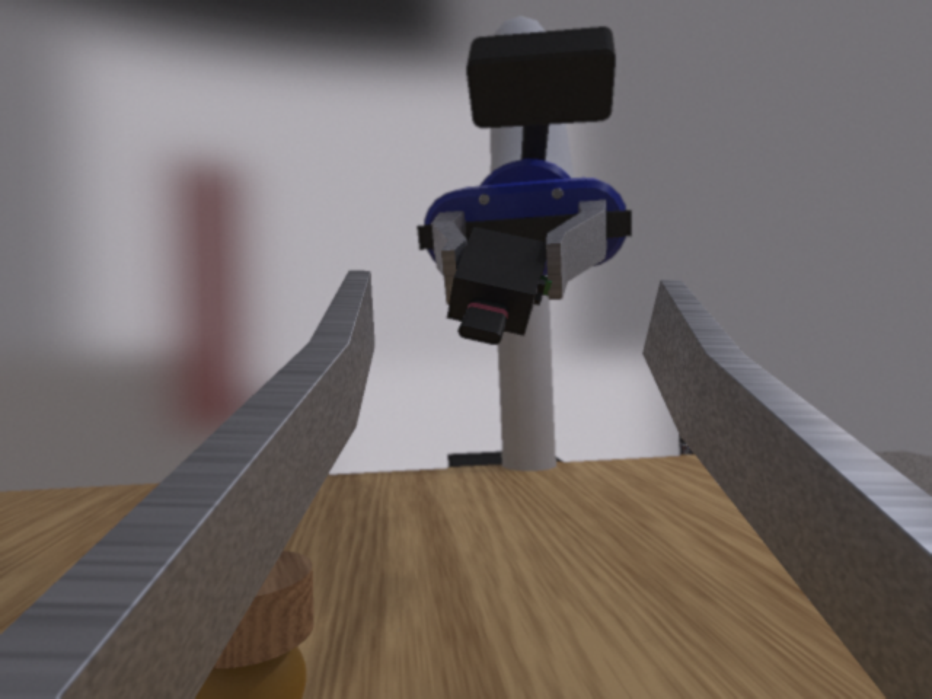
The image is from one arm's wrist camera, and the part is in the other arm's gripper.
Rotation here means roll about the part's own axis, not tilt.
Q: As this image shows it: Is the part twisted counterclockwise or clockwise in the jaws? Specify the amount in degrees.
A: clockwise, 16 degrees

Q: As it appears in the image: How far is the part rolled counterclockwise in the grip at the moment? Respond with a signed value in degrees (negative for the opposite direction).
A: -16

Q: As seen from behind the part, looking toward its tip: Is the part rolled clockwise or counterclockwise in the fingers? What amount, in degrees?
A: counterclockwise, 16 degrees

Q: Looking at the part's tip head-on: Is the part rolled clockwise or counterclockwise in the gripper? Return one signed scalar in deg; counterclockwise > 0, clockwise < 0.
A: -16
